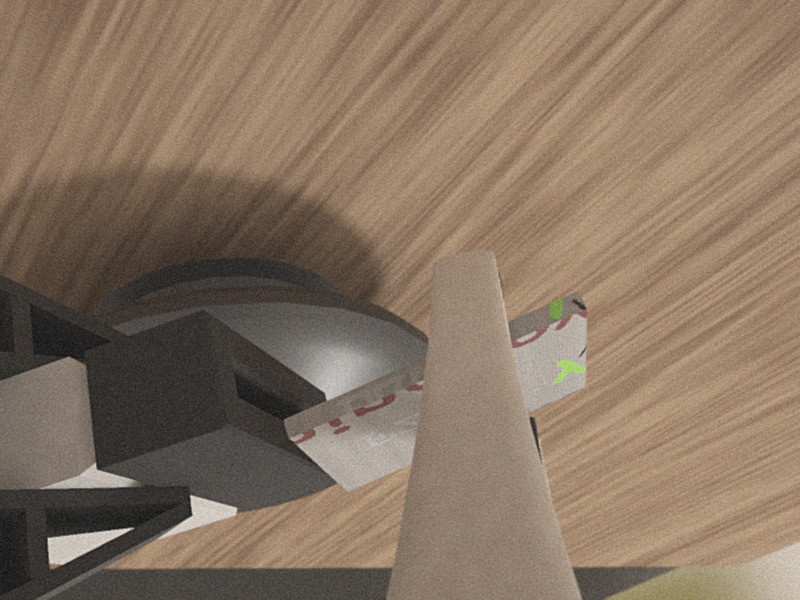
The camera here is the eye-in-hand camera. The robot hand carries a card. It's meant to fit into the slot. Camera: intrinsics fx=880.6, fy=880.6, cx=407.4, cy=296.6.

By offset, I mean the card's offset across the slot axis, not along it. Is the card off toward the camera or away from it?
toward

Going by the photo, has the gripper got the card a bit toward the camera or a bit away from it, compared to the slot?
A bit toward the camera, 2 mm.

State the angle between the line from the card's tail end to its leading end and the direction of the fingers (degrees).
105.7°

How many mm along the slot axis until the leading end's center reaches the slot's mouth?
3 mm

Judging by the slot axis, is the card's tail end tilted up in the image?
yes

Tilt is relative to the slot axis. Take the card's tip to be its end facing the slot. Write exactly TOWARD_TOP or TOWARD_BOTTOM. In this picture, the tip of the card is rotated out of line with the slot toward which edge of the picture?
TOWARD_BOTTOM

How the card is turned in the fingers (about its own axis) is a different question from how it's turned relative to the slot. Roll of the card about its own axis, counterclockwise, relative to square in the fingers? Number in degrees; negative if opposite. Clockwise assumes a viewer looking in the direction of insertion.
+23.1

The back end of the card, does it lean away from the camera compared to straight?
Yes

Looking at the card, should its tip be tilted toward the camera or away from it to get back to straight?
away

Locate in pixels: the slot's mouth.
[285, 405]

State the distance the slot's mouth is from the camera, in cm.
10.2 cm

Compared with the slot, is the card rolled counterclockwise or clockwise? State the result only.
clockwise

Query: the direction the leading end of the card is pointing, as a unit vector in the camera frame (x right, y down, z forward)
[-0.92, 0.40, -0.01]

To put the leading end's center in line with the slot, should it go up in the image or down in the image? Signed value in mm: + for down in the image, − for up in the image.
-7

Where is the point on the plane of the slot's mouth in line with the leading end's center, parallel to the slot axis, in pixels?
[297, 466]

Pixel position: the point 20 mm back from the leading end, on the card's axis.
[483, 387]

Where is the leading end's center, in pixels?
[317, 460]

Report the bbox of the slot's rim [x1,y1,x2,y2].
[234, 362, 325, 440]
